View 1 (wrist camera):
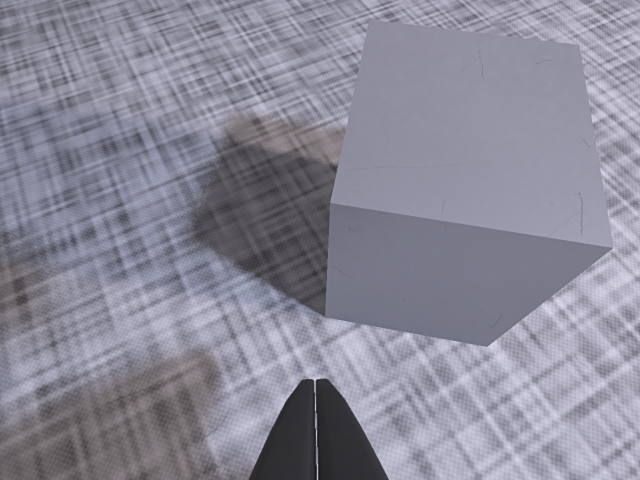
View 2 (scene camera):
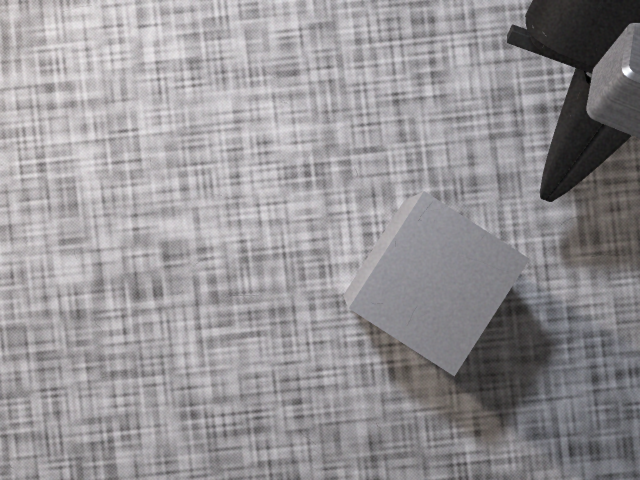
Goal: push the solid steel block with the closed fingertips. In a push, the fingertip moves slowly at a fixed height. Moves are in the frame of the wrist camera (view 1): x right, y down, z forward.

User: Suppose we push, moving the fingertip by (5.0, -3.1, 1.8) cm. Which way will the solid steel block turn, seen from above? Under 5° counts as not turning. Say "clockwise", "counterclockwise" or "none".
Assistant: counterclockwise

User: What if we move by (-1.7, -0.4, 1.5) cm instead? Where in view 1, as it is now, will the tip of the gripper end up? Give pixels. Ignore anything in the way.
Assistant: (249, 350)

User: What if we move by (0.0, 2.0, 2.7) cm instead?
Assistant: (317, 423)

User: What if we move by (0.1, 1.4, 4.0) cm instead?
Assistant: (319, 386)

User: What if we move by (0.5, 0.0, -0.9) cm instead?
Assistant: (339, 401)

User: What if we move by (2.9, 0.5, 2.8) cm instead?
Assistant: (415, 370)

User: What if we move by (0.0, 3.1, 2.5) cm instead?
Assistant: (316, 464)
